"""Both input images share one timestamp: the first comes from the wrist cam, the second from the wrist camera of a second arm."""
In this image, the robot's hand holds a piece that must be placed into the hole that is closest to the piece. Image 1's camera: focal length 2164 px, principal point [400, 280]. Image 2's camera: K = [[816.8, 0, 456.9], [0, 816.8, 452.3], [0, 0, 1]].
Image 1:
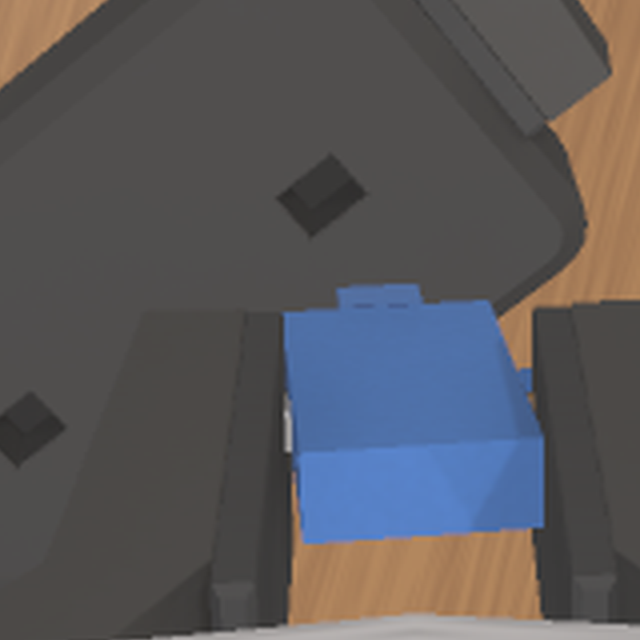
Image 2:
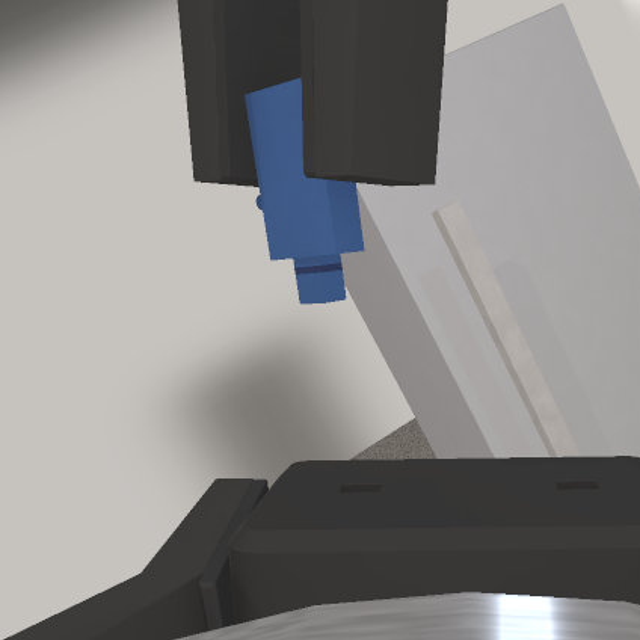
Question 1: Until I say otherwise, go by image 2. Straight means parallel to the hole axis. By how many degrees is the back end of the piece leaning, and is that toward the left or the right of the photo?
5°, toward the left.
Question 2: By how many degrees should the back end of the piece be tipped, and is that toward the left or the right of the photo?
5°, toward the right.
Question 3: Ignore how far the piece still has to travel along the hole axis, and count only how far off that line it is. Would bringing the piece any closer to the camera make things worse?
No
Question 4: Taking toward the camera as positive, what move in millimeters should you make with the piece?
1 mm
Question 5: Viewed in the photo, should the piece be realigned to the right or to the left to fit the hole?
Right
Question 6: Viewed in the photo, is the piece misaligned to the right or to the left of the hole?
Left
